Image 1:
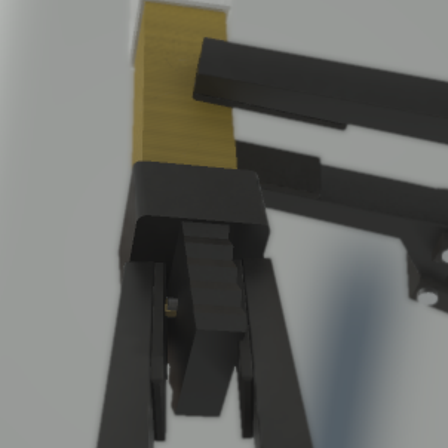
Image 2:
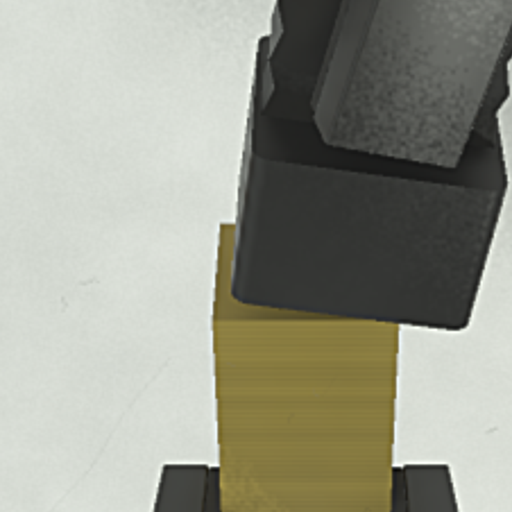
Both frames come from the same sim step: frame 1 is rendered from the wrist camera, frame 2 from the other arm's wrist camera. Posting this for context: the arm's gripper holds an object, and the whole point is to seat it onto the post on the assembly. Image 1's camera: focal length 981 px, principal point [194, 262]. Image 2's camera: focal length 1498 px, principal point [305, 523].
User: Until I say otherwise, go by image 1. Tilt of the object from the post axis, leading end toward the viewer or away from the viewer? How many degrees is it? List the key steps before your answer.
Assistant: If it were straight, the object would be seen about 47° from end-on
It's seen about 39° from end-on
Its tail end leans 47 - 39 = 8° toward the viewer, so its leading end points away from the viewer
=> away, 8°
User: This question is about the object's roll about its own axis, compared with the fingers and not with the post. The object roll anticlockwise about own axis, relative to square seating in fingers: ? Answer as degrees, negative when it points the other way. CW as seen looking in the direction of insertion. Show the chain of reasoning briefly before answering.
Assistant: Across its leading end, its midline runs from [124, 209] to [246, 219]
Square in the fingers, that would run from [124, 219] to [247, 209]
So it's rolled about 12° clockwise
=> -12
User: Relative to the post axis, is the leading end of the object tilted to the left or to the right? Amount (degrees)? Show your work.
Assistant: Leading end at [186, 214]
30 mm back along its center line: [202, 334]
If it were straight, that would be at [189, 351]
The difference has a component of 13.8 px to the right
At about 6.31 px/mm, that's 13.8 / 6.31 = 2.2 mm
Its tail end leans asin(2.2 / 30) = 4° that way, so its leading end points to the left
=> left, 4°
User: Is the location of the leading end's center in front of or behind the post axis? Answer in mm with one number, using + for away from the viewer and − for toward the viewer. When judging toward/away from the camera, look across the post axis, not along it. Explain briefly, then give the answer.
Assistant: Image 1: leading end at [186, 214], post at [182, 221]
Image 2: leading end at [348, 250], post at [305, 270]
Let g be the gap along the axis, d the offset away from image 1's camera, and s the offset to the right in image 1
s ≈ 0.7 mm
In image 1 it looks -1.2 mm out along the axis: 0.73 g + 0.68 d = -1.2
In image 2 it looks 4.2 mm across the axis (right is positive): -0.98 d + 0.19 s = 4.2
Solving: g = 2.2 mm, d = -4.2 mm
=> -4.2
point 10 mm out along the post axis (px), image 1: [183, 262]
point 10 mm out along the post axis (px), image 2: [305, 178]
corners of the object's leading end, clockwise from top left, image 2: [239, 172], [454, 202], [469, 335], [229, 304]
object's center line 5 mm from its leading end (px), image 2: [358, 206]
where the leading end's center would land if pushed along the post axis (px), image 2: [348, 269]
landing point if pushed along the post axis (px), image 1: [185, 205]
